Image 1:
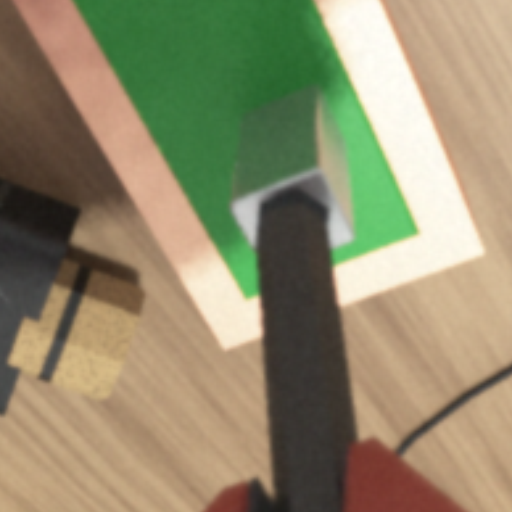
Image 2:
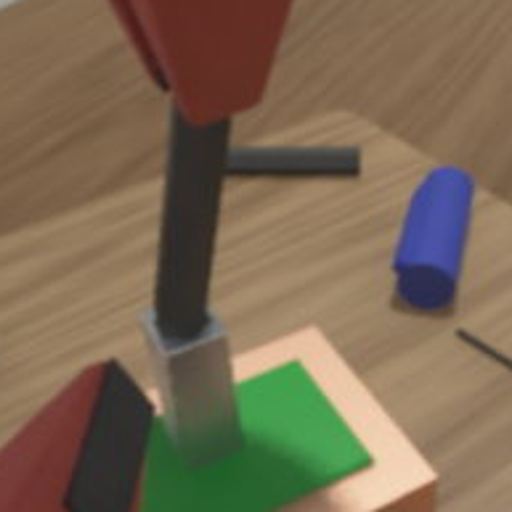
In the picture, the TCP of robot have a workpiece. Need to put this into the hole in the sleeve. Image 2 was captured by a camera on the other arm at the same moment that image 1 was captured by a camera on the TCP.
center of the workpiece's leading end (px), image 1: (291, 231)
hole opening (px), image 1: (292, 223)
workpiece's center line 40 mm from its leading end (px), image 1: (317, 479)
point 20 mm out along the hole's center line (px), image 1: (291, 303)
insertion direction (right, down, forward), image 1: [-0.02, -0.65, 0.76]
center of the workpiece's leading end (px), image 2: (179, 310)
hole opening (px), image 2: (183, 320)
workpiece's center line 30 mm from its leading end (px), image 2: (195, 163)
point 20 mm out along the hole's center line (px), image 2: (166, 232)
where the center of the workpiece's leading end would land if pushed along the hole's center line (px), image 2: (181, 321)
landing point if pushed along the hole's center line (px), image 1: (291, 221)
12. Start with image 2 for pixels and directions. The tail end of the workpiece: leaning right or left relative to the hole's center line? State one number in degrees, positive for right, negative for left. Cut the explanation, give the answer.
13.3
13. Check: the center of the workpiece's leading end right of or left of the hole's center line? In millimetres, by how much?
0 mm
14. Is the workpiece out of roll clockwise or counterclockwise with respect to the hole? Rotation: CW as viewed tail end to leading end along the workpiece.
clockwise
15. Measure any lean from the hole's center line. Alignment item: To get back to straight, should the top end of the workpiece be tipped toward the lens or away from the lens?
The top end should be tipped 2.2° toward the lens.
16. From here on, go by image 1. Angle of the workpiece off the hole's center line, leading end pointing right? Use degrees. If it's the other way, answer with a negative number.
-4.6
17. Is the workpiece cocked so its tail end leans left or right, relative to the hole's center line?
right
